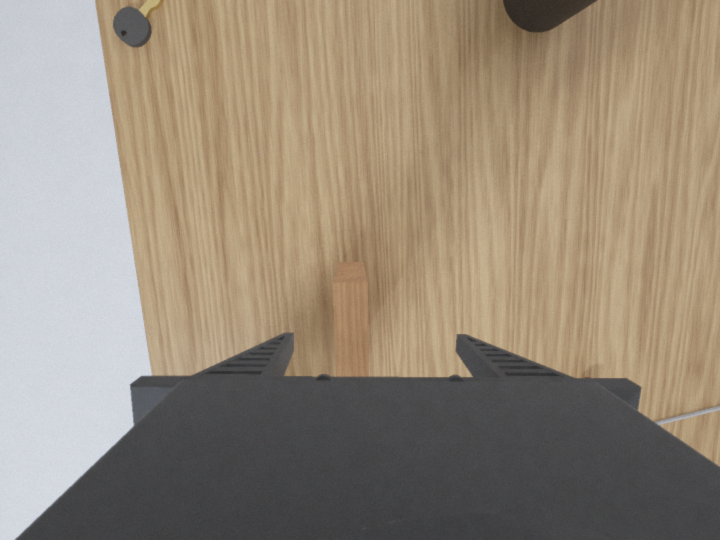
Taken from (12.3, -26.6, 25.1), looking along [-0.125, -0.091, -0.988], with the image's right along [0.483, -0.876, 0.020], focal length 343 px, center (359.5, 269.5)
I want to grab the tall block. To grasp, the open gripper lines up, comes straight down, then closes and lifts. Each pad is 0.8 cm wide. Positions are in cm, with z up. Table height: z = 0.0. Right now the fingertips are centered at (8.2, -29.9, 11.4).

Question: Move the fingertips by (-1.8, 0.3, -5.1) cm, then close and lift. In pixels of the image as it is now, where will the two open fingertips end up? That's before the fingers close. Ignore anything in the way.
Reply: (289, 332) and (409, 333)

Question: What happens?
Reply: It's held firmly, and lifts cleanly.
